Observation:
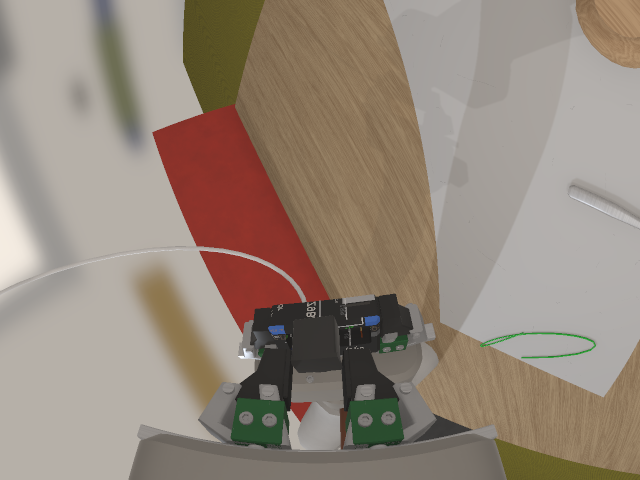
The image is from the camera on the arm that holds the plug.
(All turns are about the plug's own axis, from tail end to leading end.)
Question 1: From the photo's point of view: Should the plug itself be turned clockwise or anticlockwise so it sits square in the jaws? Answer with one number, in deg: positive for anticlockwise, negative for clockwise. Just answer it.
-13
